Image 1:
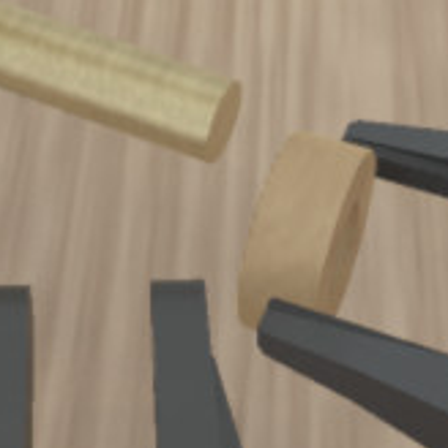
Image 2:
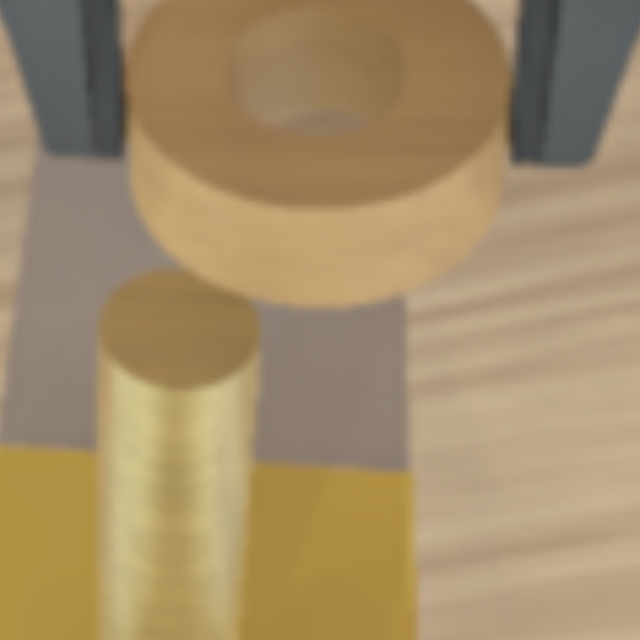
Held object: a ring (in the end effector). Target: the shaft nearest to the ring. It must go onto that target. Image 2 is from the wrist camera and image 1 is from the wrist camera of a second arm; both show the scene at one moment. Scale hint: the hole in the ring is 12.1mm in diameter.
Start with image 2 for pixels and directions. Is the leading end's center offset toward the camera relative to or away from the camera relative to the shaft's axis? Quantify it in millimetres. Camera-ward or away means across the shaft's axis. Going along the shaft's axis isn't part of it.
away, 5.9 mm
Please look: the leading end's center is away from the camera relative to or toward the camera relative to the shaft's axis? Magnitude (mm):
away, 5.9 mm
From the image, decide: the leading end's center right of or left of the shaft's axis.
right
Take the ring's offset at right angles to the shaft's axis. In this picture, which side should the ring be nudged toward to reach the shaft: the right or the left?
It should be nudged toward the left.
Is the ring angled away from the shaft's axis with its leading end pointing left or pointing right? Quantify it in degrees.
right, 3.1°
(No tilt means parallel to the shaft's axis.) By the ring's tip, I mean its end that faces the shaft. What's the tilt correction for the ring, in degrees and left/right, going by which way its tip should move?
3.1° left
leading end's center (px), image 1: [271, 227]
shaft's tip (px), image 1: [224, 122]
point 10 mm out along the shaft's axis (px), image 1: [297, 147]
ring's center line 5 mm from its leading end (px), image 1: [310, 239]
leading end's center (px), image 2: [315, 170]
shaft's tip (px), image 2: [179, 327]
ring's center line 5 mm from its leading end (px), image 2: [315, 117]
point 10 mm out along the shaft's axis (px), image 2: [183, 227]
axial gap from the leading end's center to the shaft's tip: 10.4 mm
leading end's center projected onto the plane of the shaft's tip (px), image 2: [305, 274]
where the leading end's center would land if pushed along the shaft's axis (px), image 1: [194, 198]
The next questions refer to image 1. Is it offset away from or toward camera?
Toward
